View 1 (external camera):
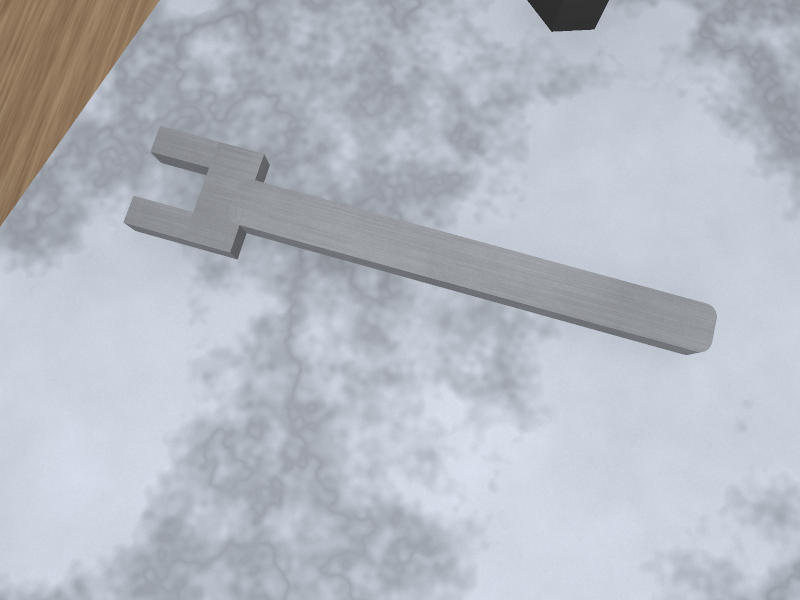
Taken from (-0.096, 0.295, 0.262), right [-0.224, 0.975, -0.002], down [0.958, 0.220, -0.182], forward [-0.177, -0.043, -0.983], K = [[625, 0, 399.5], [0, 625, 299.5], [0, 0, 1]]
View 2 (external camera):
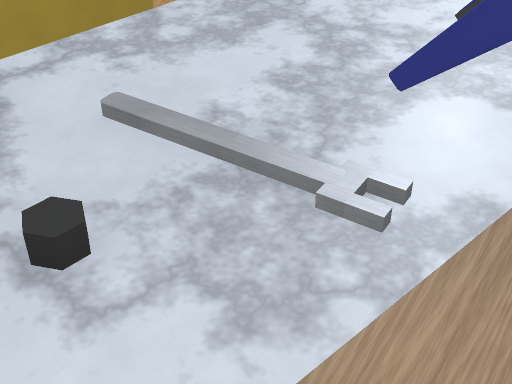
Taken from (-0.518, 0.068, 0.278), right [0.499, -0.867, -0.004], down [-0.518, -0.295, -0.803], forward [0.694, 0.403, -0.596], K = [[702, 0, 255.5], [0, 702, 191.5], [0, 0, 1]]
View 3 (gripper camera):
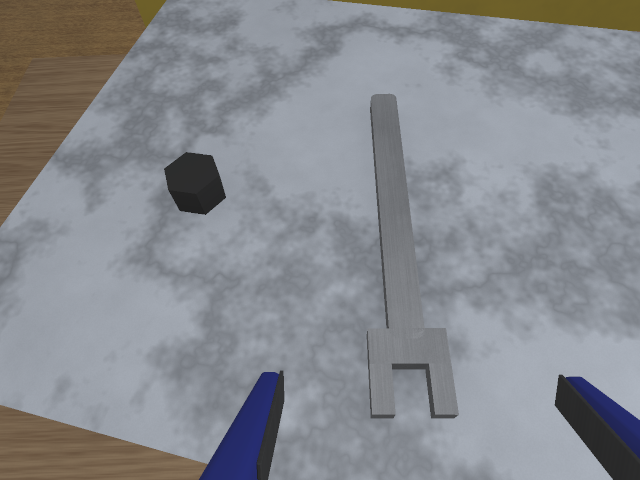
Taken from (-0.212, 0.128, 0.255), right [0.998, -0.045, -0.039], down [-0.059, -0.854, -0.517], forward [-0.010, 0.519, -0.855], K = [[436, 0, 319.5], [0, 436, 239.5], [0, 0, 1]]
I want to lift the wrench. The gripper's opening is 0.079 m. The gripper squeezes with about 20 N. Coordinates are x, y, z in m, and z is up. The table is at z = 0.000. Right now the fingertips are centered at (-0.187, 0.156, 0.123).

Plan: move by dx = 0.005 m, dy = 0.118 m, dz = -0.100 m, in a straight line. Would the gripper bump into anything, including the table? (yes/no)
no

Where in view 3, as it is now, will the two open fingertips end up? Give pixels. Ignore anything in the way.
(309, 230) and (435, 229)

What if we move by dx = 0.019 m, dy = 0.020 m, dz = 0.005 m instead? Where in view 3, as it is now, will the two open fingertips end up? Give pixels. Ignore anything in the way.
(344, 310) and (605, 312)

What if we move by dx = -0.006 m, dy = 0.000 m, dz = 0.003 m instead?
(263, 383) and (540, 388)

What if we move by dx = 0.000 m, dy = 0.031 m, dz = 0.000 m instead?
(283, 290) and (525, 291)

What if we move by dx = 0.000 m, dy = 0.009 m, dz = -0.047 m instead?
(296, 389) and (498, 392)
